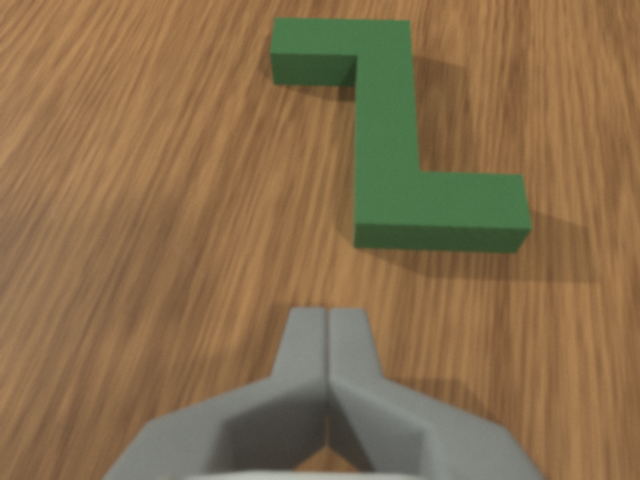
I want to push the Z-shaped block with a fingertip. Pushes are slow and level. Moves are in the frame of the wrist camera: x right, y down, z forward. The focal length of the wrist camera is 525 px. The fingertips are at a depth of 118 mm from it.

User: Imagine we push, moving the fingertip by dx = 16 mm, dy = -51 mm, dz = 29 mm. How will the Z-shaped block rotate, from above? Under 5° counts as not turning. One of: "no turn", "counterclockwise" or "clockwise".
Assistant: no turn
